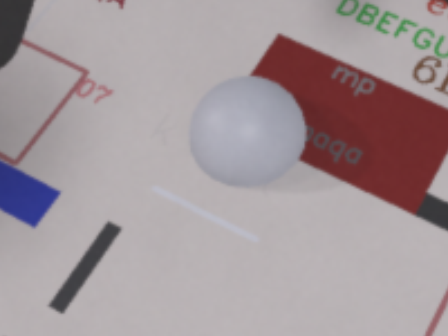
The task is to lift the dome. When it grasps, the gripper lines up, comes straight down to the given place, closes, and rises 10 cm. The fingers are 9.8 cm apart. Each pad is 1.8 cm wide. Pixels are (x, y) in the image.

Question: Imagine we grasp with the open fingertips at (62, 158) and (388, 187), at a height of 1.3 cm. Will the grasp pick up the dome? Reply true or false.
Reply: false
